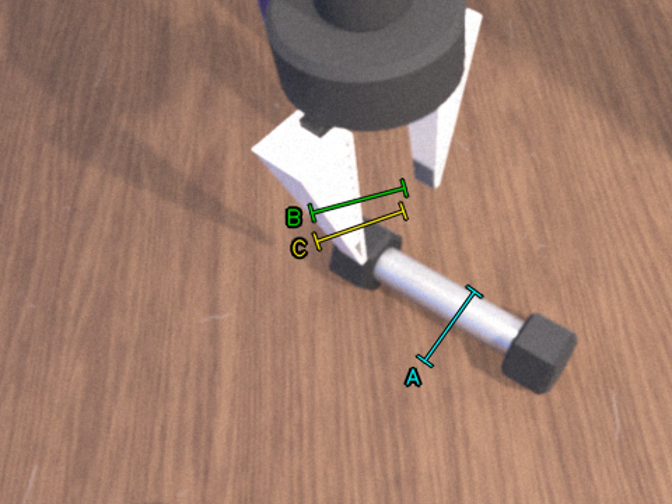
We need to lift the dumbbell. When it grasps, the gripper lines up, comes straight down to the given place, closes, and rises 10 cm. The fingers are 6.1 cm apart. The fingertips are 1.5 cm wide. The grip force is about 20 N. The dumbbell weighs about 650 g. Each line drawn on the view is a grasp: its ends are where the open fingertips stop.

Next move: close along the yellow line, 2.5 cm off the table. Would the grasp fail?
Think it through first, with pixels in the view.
Open fingertips: [316, 241] and [403, 211]
Way in: clear.
The fingers overlap it by 1.6 cm from their tips.
They meet a corner or a slope.
That's too steep for friction to hold.
Answer: Yes.
